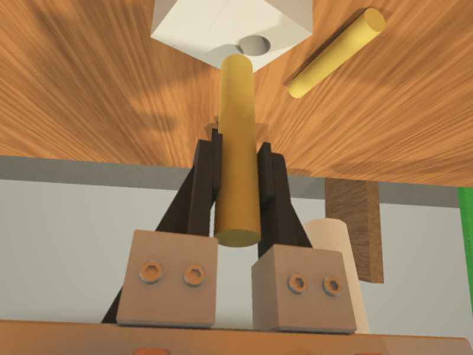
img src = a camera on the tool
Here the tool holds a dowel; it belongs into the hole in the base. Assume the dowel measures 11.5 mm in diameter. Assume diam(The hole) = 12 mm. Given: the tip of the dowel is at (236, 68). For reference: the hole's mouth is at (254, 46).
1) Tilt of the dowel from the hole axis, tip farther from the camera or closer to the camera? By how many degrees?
farther, 21°
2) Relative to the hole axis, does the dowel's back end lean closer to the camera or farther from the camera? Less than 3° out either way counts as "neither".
closer
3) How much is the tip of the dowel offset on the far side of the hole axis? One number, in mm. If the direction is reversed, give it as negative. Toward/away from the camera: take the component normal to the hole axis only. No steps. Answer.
0.2
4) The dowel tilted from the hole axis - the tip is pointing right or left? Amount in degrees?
left, 3°
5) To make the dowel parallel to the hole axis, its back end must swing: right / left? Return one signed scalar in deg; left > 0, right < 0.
3
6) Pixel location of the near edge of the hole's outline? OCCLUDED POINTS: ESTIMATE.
(255, 35)
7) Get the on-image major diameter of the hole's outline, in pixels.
33 px
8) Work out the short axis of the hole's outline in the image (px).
21 px
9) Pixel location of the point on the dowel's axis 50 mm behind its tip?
(237, 185)
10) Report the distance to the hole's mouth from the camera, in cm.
12.1 cm
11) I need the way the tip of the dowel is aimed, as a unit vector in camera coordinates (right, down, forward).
[0.00, -0.83, 0.56]
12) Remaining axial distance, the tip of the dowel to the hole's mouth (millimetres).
9.2 mm
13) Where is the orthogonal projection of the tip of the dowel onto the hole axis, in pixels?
(253, 68)
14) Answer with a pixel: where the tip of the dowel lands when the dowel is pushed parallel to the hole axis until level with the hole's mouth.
(238, 45)
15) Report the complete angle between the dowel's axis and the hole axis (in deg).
21°
